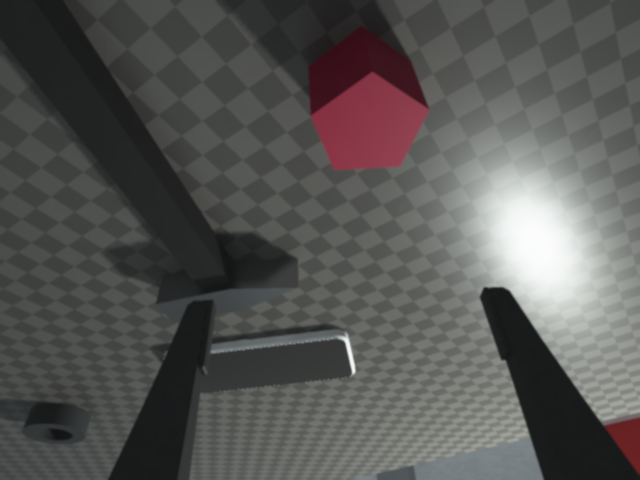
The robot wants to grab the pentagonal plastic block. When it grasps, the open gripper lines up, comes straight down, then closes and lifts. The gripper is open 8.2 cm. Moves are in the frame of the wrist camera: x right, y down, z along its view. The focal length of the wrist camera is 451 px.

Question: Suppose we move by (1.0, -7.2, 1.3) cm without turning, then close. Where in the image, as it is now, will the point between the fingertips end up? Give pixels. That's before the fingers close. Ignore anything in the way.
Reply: (376, 79)

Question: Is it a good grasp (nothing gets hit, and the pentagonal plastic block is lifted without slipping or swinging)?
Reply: No.

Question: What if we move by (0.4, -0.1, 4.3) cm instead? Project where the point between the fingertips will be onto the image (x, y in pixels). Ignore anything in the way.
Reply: (352, 282)

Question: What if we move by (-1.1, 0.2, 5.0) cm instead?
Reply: (315, 287)

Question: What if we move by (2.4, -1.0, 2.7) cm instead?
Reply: (408, 261)

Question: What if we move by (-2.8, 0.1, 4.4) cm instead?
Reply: (273, 286)

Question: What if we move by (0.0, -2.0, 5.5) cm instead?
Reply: (340, 235)

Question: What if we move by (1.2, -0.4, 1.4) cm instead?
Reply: (382, 280)

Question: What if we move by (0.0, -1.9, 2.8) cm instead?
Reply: (343, 236)

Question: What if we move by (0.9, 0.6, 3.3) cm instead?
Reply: (367, 301)
